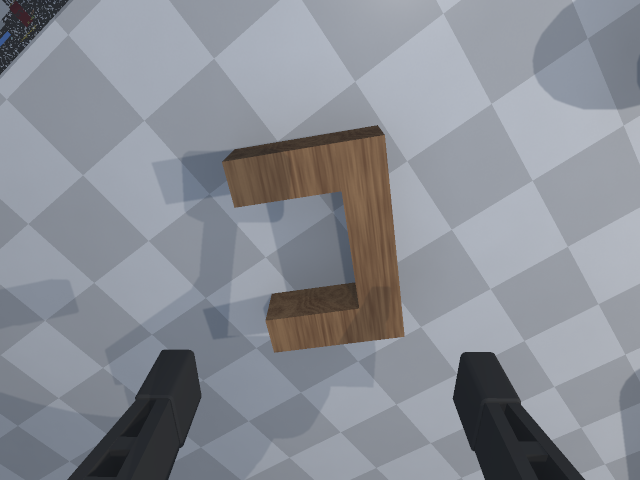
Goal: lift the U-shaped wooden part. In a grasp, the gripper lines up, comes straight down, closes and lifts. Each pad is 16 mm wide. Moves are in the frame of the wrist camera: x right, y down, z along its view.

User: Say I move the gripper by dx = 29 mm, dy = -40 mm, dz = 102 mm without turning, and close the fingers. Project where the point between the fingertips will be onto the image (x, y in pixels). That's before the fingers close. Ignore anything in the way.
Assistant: (376, 237)

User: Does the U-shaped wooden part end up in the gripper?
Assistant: Yes.
